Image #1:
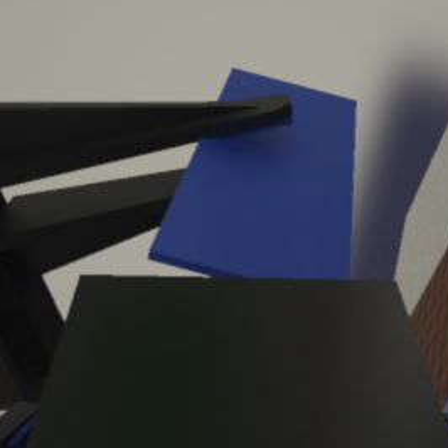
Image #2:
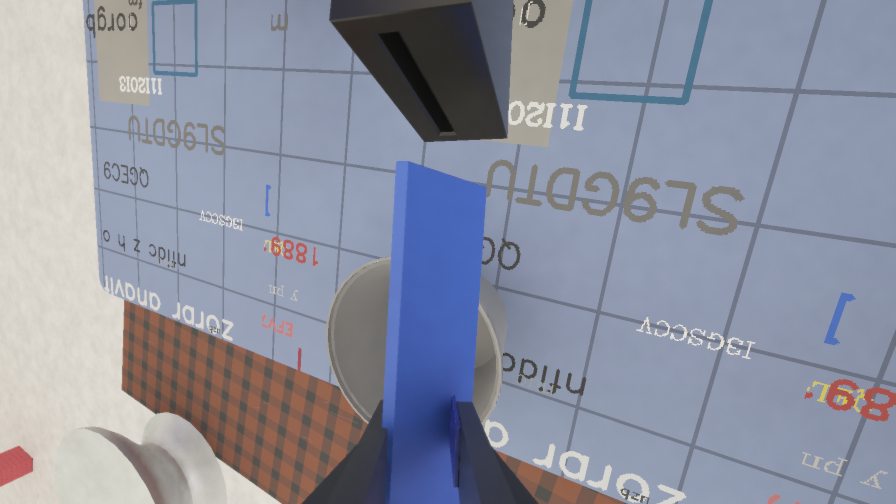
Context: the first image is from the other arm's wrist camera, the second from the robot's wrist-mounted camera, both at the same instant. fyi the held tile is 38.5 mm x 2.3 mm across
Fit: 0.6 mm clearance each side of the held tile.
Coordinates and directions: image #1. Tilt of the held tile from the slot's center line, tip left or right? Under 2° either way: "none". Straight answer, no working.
Left
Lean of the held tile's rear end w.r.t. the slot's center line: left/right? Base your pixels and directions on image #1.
Right
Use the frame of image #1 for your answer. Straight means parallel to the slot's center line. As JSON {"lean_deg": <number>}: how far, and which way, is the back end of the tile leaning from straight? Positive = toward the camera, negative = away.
{"lean_deg": 2}
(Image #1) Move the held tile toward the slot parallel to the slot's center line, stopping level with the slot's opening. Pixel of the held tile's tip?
(249, 345)
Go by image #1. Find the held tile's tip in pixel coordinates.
(247, 282)
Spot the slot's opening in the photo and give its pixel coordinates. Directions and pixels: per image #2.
(424, 96)
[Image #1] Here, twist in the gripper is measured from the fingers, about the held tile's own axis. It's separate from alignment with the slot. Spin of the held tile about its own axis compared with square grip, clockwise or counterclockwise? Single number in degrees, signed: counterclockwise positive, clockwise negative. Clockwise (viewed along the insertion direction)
27
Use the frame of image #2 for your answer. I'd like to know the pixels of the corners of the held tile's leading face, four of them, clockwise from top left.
(396, 160), (408, 160), (486, 186), (478, 186)
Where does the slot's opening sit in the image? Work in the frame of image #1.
(238, 315)
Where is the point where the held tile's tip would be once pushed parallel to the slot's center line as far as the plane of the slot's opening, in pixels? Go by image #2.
(455, 98)
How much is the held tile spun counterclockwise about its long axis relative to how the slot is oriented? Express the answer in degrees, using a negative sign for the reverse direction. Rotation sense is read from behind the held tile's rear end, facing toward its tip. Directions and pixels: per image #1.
10
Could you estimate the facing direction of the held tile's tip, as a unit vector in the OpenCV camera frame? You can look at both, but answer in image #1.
[-0.14, 0.51, -0.85]
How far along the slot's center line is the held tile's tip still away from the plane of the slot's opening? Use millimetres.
16.9 mm
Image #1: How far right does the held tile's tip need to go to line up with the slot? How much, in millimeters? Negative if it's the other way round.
-1.7
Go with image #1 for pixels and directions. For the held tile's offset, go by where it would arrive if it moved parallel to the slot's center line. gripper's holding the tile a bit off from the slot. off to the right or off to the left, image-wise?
to the right
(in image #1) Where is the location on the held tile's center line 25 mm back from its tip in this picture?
(264, 208)
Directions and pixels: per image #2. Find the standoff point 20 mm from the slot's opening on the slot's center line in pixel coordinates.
(417, 188)
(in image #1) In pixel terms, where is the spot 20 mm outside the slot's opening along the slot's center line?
(237, 244)
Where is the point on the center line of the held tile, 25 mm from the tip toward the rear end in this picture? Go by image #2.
(443, 296)
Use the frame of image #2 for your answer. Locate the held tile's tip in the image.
(450, 176)
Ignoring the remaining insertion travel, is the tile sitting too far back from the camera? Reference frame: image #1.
Yes.
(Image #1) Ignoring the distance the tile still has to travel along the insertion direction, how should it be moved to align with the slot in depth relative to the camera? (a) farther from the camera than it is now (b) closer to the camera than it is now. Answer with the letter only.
b
